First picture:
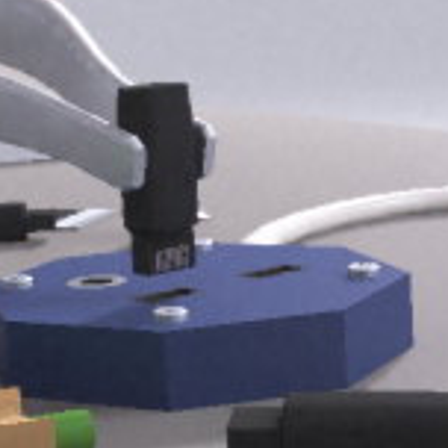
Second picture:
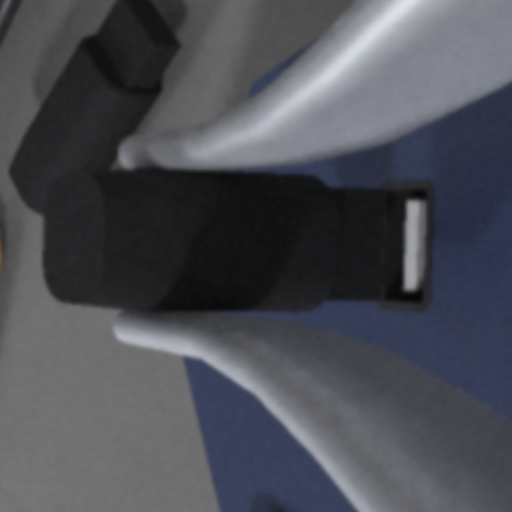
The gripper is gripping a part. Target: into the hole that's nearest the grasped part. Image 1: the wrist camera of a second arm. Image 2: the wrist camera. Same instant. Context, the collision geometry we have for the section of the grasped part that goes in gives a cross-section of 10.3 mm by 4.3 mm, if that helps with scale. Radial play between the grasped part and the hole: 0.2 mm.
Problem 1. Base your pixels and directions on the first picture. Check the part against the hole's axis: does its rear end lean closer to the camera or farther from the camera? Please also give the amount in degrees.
0°
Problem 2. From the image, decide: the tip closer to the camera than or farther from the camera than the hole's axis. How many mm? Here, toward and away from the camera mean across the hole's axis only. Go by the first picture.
0 mm
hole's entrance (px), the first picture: (166, 295)
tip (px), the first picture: (164, 270)
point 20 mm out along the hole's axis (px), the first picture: (158, 177)
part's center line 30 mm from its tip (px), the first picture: (152, 92)
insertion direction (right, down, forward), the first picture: [0.08, 0.99, 0.13]
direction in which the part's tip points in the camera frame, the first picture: [0.08, 0.99, 0.13]
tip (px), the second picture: (366, 244)
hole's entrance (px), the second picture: (404, 245)
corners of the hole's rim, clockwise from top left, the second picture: (386, 189), (427, 188), (423, 303), (382, 300)
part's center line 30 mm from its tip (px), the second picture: (83, 238)
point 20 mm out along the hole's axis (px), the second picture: (223, 241)
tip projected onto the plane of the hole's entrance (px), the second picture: (404, 245)
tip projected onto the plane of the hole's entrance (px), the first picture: (166, 295)
